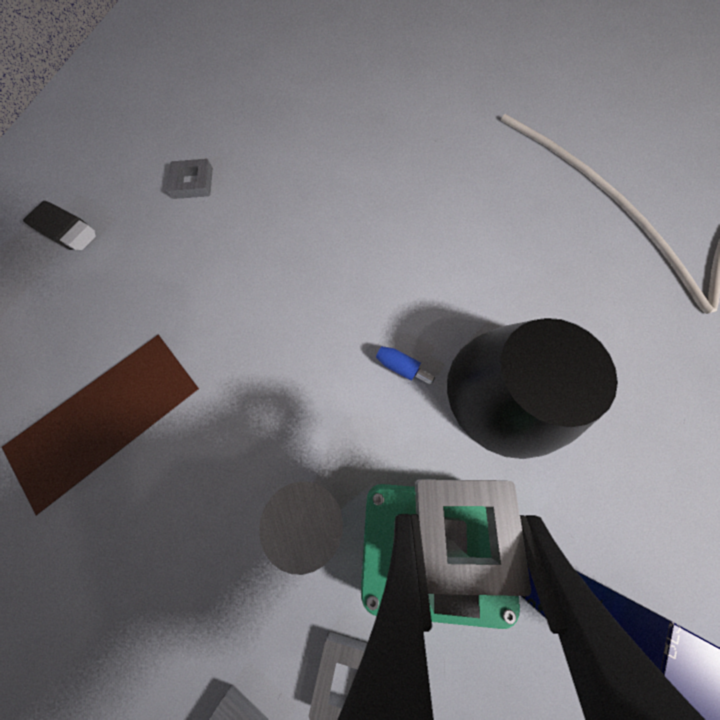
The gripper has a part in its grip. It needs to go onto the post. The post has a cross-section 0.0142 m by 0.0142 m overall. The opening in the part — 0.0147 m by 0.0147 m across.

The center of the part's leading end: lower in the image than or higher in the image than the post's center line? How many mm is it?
Higher, 18.7 mm
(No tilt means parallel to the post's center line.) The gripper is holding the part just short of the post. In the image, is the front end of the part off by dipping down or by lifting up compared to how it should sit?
down
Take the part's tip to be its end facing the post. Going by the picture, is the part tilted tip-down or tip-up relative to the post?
tip-down
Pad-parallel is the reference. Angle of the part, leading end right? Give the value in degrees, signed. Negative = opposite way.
2
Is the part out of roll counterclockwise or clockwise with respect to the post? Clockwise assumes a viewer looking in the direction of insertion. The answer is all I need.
Counterclockwise
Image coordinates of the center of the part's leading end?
(463, 529)
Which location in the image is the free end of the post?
(456, 589)
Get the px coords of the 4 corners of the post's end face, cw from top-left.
(434, 561), (478, 565), (480, 618), (434, 613)
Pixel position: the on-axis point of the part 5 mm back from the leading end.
(468, 532)
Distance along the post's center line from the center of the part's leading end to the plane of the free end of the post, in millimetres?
9.0 mm
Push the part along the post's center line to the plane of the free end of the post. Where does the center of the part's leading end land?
(455, 523)
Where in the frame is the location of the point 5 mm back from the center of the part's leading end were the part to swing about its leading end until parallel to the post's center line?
(469, 533)
